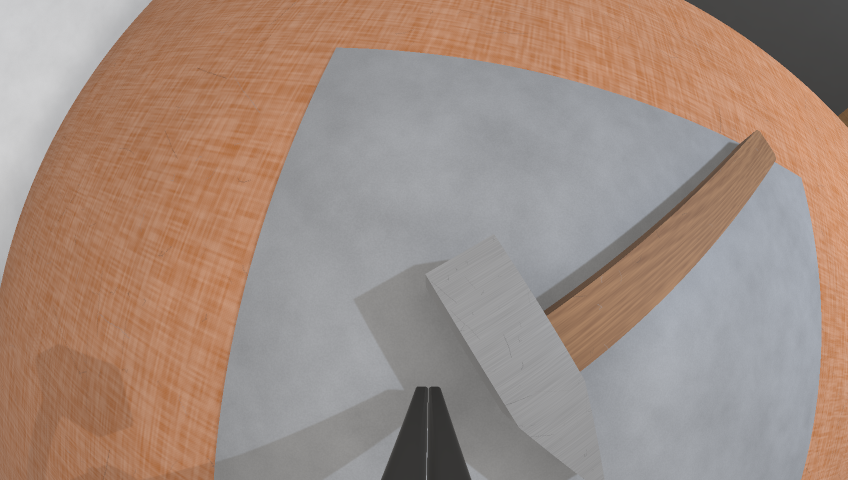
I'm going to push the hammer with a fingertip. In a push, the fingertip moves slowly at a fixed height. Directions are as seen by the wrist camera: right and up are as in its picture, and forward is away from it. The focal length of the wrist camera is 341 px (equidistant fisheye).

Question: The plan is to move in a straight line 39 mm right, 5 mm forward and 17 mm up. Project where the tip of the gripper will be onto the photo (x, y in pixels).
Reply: (521, 352)

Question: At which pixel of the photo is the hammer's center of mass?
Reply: (548, 340)

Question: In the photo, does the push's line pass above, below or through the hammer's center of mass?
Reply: Through it

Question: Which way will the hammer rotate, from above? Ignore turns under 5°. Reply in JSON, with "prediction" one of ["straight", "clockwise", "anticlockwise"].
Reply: {"prediction": "straight"}

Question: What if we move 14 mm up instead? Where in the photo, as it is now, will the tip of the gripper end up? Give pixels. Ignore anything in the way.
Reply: (428, 365)

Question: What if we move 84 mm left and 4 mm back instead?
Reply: (234, 385)
